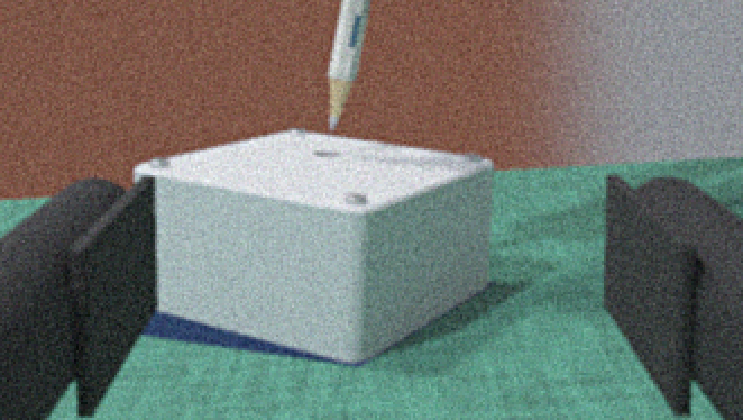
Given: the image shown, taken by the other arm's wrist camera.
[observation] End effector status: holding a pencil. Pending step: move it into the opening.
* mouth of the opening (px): (328, 154)
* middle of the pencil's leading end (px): (332, 129)
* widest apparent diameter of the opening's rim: 32 px
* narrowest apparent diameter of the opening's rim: 6 px
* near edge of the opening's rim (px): (328, 157)
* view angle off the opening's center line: 79°
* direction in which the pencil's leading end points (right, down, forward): [-0.19, 0.98, 0.08]
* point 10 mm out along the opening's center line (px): (329, 117)

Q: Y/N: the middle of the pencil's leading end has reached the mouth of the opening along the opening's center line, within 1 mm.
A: no
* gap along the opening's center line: 6.7 mm
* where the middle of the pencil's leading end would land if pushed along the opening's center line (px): (331, 153)
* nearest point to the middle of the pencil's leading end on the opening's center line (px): (329, 129)

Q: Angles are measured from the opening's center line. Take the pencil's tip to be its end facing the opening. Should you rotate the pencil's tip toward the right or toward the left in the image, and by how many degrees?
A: Toward the right, 9°

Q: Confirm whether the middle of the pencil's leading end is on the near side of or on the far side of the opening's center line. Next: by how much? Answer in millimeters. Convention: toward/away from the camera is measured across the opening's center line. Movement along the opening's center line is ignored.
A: Can't tell exactly from this view: probably between 1.0 mm to the near side and 12.0 mm to the far side. I'd look again from closer, or from another side.
